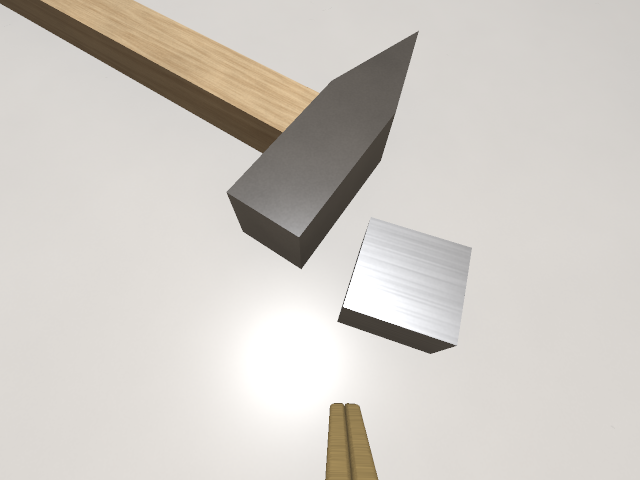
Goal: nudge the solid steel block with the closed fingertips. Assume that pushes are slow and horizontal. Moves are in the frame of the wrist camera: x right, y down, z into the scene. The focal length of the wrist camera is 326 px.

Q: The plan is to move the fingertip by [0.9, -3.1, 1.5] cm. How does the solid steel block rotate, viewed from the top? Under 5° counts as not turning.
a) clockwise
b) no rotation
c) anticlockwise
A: a

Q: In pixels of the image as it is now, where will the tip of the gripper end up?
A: [368, 297]

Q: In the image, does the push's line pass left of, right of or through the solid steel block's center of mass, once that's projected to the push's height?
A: Left of it
